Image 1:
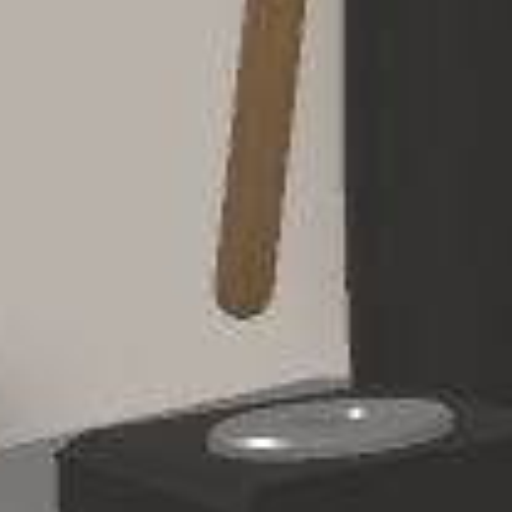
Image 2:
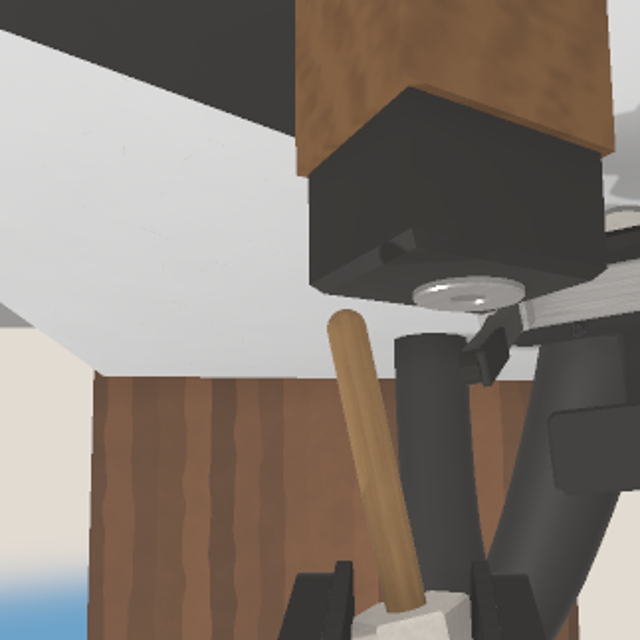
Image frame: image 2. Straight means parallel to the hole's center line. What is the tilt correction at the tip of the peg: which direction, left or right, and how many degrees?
Right, 11.1°
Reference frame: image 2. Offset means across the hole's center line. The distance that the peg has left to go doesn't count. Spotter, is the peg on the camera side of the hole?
Yes
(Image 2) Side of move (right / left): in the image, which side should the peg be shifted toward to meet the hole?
Right
